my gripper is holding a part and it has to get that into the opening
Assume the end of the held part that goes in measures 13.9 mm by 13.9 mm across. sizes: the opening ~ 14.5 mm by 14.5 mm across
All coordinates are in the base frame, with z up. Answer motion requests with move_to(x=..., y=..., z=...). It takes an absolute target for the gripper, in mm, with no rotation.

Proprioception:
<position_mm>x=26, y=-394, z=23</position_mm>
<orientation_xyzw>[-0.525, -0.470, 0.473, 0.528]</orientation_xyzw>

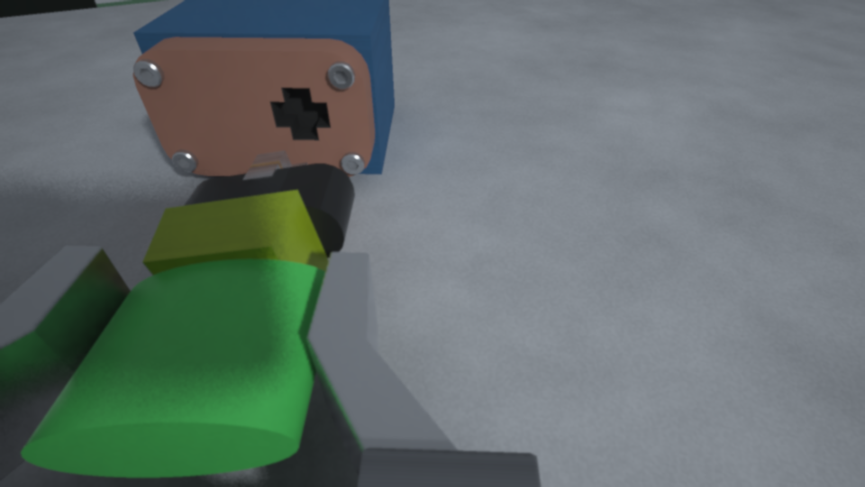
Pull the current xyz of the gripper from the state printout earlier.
x=26, y=-394, z=23
